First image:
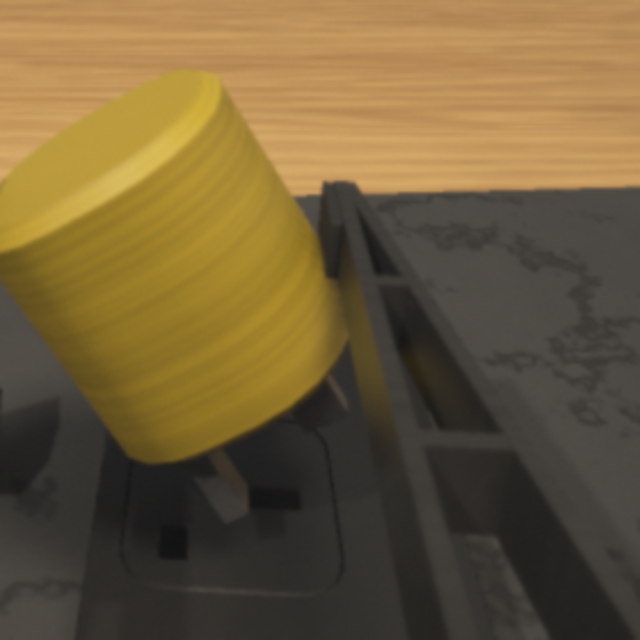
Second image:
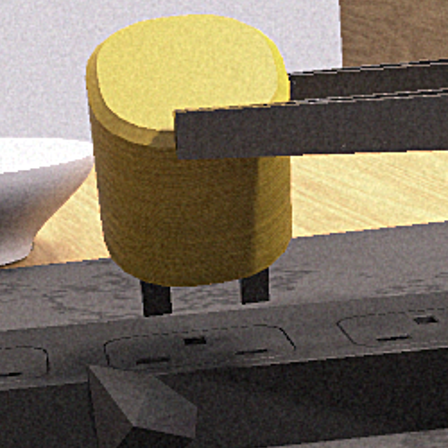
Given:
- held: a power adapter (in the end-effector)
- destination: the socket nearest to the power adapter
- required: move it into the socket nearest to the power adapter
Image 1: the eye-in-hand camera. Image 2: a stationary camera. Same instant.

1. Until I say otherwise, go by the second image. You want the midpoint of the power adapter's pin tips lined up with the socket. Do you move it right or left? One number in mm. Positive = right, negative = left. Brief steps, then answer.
Bottom at (200, 275), socket at (198, 346)
Gap along the axis ≈ 14.8 mm
Pushed straight in, it lands at (204, 338)
Its miss has a component of 6.5 px right
Scale that way ≈ 4.42 px/mm
Offset = 6.5 / 4.42 = 1.5 mm
=> -1.5

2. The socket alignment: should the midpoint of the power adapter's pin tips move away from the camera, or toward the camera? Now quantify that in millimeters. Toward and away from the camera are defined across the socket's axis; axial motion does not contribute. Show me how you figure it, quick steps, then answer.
The second image: bottom at (200, 275), socket at (198, 346)
The first image: bottom at (287, 437), socket at (230, 494)
Let g be the gap along the axis, d the offset away from the second image's camera, and s the offset to the right in the second image
s ≈ 1.5 mm
In the second image it looks 16.3 mm out along the axis: 0.98 g + 0.21 d = 16.3
In the first image it looks 8.7 mm across the axis (right is positive): 1.0 d - 0.03 s = 8.7
Solving: g = 14.8 mm, d = 8.7 mm
=> toward, 8.7 mm

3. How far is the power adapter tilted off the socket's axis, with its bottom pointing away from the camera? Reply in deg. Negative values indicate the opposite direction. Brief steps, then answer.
If it were straight, the power adapter would be seen about 80° from end-on
It's seen about 46° from end-on
Its top leans 80 - 46 = 34° toward the camera, so its bottom points away from the camera
=> 34
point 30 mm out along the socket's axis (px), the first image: (241, 349)
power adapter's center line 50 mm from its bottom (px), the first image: (126, 198)
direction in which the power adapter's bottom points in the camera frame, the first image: [0.52, 0.82, 0.25]
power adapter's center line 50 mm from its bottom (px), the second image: (189, 108)
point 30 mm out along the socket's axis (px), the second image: (189, 216)
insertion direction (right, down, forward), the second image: [0.04, 0.98, 0.19]
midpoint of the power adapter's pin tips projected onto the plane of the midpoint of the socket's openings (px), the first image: (281, 507)

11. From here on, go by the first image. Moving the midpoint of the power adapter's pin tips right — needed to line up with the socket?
no

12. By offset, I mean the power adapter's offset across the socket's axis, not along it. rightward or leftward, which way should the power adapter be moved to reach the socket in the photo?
leftward

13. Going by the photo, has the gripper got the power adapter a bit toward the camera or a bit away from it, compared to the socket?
A bit toward the camera, 1.5 mm.
